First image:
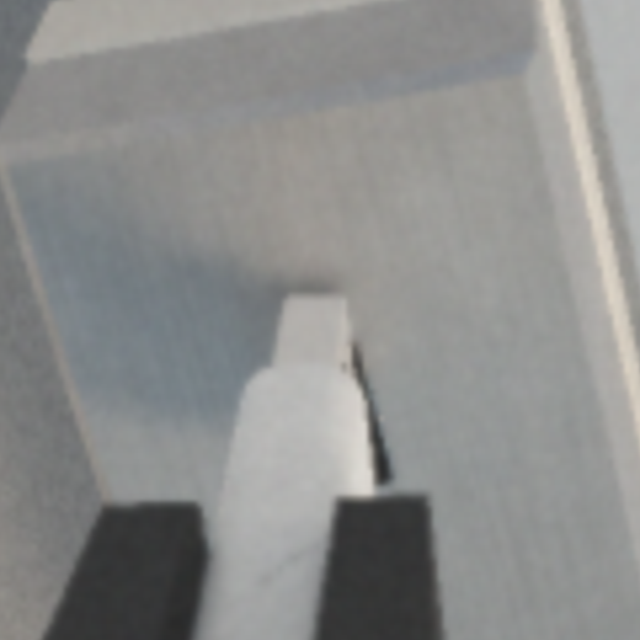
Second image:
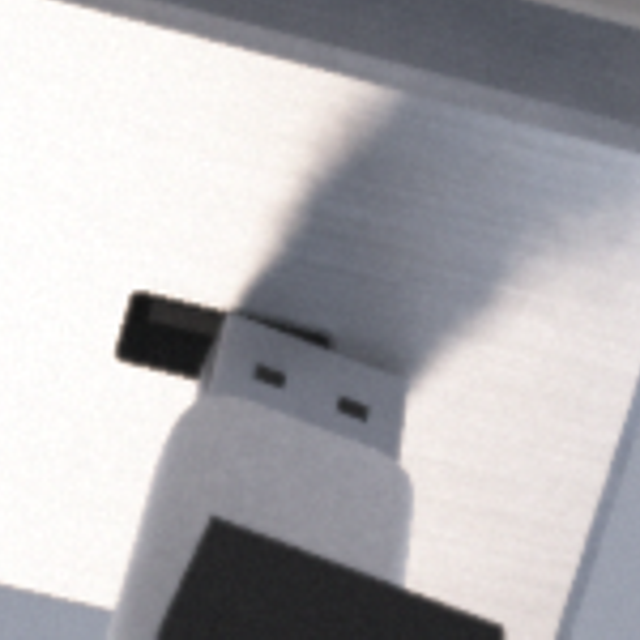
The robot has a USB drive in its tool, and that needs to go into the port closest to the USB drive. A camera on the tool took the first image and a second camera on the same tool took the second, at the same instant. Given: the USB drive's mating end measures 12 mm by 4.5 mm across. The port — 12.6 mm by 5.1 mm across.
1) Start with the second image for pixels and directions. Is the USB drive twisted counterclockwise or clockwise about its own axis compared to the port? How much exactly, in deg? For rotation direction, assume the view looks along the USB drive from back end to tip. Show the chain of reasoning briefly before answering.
Across its tip, its midline runs from (214, 340) to (397, 411)
Matched to the port, that would run from (209, 352) to (401, 399)
So it's rolled about 8° clockwise
So: clockwise, 8°
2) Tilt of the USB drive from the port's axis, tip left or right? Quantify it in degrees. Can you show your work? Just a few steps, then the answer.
Tip at (306, 376)
10 mm back along its center line: (288, 463)
If it were straight, that would be at (289, 463)
The difference has a component of 0.1 px left
At about 17.48 px/mm, that's 0.1 / 17.48 = 0.0 mm
Its back end leans asin(0.0 / 10) = 0° that way
So: 0°
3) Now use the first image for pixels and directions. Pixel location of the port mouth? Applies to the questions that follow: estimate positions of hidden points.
(342, 418)
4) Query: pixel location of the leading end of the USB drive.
(322, 365)
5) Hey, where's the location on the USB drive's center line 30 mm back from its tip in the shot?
(288, 598)
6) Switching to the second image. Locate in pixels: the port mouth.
(221, 348)
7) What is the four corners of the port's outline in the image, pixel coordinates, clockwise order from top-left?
(131, 286), (333, 336), (311, 409), (110, 360)
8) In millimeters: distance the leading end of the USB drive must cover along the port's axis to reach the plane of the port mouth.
1.0 mm
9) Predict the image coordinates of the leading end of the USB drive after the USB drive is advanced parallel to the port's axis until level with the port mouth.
(307, 367)
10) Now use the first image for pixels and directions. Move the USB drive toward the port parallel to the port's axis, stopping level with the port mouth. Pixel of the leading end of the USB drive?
(323, 358)
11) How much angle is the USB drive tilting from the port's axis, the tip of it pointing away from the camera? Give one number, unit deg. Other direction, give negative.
0
